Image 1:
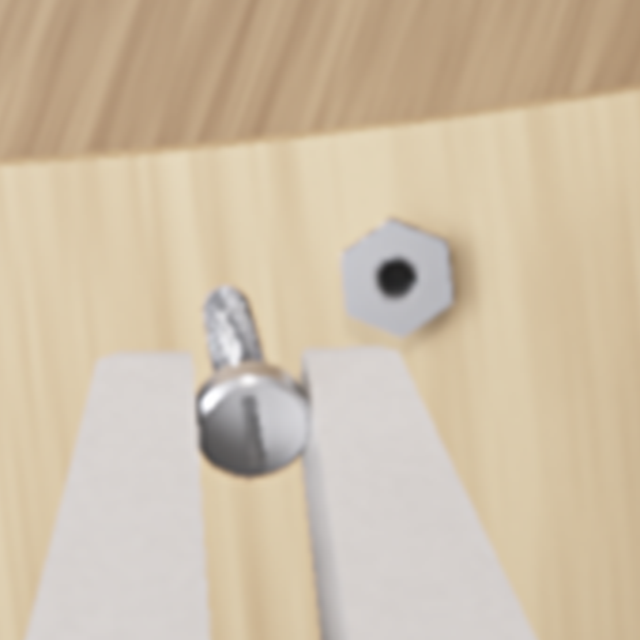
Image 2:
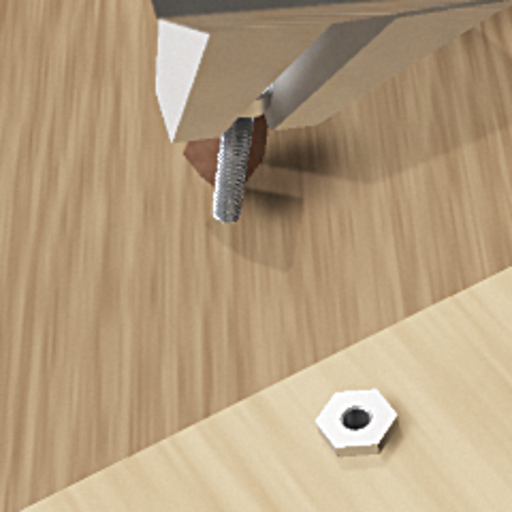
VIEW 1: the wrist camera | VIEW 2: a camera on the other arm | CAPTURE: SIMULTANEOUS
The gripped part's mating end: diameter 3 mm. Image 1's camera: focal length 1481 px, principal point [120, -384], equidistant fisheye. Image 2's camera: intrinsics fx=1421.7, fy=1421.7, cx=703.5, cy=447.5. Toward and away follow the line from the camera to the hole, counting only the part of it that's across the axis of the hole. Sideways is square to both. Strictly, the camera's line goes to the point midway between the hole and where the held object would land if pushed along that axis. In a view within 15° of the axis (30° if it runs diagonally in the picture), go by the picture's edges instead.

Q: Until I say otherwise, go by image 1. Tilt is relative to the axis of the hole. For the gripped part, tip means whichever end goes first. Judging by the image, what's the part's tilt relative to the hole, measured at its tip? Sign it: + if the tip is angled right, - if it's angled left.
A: -13.8°
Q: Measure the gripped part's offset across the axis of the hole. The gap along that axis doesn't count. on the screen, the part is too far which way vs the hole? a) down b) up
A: b
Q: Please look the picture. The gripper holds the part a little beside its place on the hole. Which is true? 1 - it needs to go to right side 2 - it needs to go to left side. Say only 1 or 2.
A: 1
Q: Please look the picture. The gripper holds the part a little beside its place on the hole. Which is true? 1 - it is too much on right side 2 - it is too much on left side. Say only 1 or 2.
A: 2
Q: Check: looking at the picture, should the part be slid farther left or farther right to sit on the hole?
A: Farther right
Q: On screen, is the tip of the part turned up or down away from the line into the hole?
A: up
